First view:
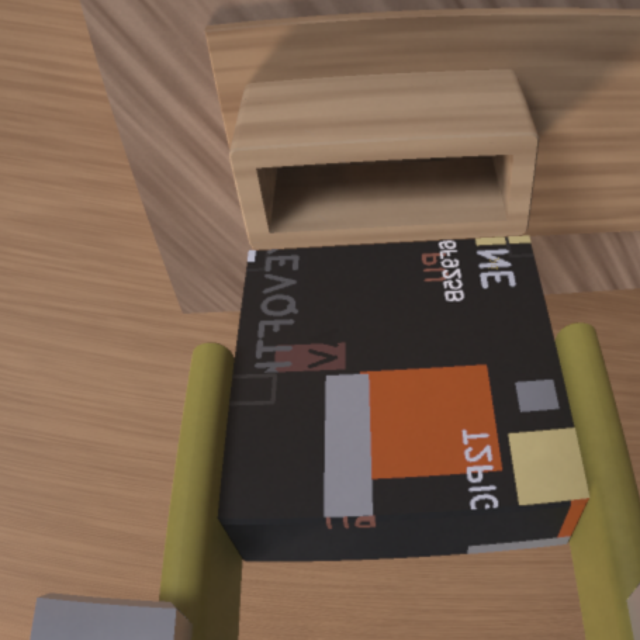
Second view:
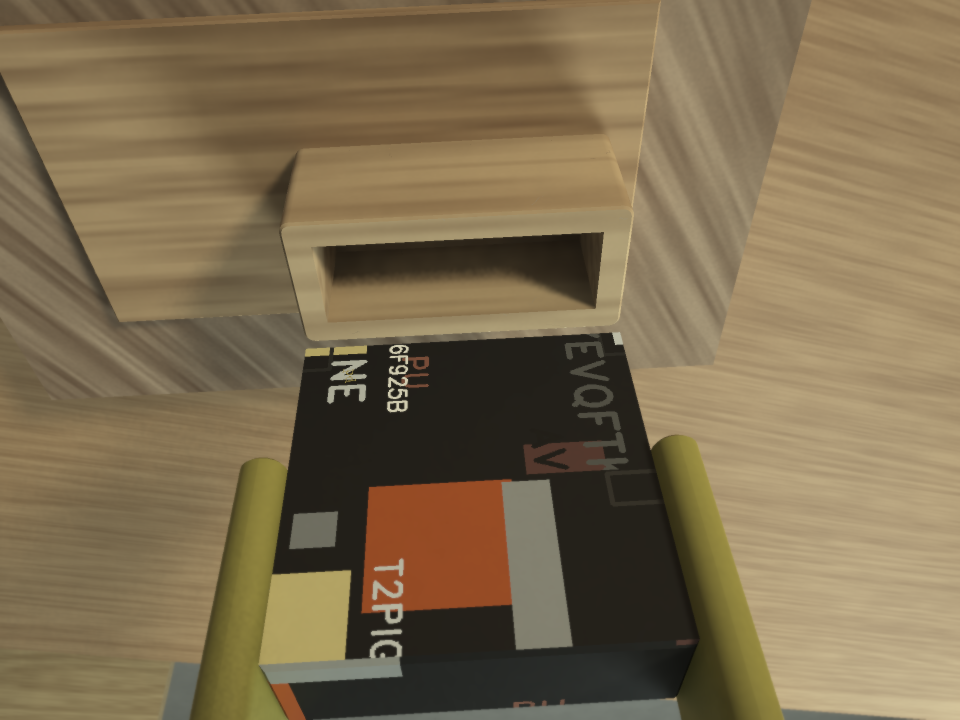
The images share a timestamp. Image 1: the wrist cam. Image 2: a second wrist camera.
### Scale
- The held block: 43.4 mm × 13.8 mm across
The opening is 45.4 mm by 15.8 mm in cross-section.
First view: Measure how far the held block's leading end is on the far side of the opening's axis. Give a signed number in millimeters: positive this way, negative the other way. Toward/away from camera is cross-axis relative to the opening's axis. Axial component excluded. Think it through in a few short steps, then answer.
The first view: leading end at (390, 271), opening at (386, 194)
The second view: leading end at (465, 372), opening at (459, 279)
Let g be the gap along the axis, d the offset away from the first view's camera, and s the offset to the right in the first view
s ≈ 0.0 mm
In the first view it looks 12.2 mm out along the axis: 0.65 g + 0.76 d = 12.2
In the second view it looks 13.4 mm out along the axis: 0.63 g - 0.77 d = 13.4
Solving: g = 20.0 mm, d = -1.0 mm
Answer: -1.0
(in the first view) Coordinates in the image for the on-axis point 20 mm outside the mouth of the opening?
(390, 275)
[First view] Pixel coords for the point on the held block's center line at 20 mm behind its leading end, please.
(396, 373)
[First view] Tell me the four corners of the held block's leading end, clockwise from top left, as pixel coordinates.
(253, 250), (524, 235), (517, 290), (266, 303)
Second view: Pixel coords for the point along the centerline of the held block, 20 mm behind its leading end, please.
(471, 485)
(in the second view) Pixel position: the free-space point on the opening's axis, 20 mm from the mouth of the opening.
(464, 367)
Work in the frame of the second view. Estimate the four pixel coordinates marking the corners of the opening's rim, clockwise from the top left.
(310, 247), (604, 232), (595, 308), (327, 322)
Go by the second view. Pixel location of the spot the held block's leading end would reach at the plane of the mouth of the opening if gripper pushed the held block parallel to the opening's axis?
(460, 283)
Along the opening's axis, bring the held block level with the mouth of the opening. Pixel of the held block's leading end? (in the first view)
(386, 190)
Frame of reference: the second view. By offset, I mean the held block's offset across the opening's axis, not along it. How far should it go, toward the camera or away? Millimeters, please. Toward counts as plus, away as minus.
+0.9 mm
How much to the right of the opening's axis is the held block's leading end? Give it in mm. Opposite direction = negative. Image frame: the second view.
0.0
